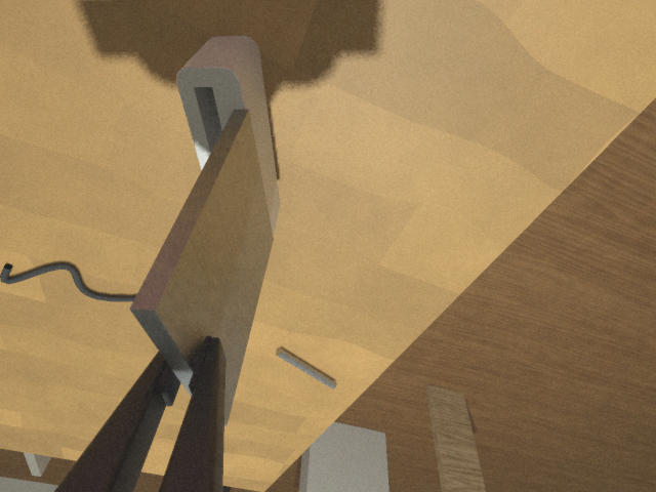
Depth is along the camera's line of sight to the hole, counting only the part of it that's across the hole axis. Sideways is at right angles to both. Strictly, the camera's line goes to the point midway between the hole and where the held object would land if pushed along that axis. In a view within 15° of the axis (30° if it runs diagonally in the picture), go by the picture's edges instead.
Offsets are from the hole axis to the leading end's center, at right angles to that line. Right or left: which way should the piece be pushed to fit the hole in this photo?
It should be pushed to the left.
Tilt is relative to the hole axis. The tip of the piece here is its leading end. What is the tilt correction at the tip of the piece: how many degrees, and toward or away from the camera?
5° away from the camera
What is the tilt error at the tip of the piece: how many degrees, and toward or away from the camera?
5° toward the camera
